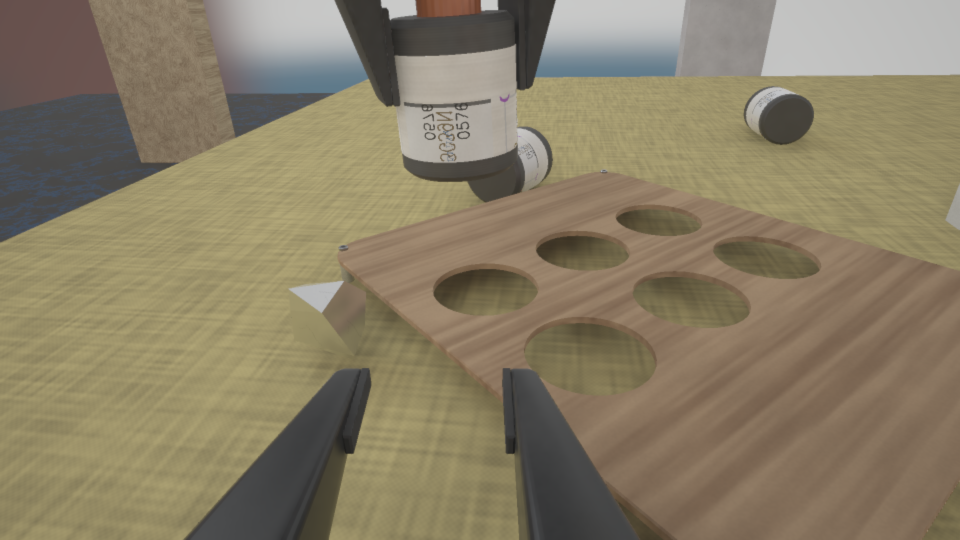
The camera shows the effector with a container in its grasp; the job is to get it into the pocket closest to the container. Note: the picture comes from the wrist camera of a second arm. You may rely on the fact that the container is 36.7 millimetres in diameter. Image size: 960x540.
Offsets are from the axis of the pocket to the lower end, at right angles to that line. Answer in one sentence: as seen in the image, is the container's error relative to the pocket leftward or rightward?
Its error is leftward.
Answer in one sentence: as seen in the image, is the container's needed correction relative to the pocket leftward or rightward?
Its needed correction is rightward.
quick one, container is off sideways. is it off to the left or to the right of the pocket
to the left
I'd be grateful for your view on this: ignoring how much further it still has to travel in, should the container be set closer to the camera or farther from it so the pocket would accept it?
closer
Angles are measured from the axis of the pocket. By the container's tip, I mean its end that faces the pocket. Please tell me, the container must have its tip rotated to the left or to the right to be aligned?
To the left.
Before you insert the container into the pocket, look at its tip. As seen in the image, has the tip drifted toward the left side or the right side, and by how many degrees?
The right side, 2 degrees
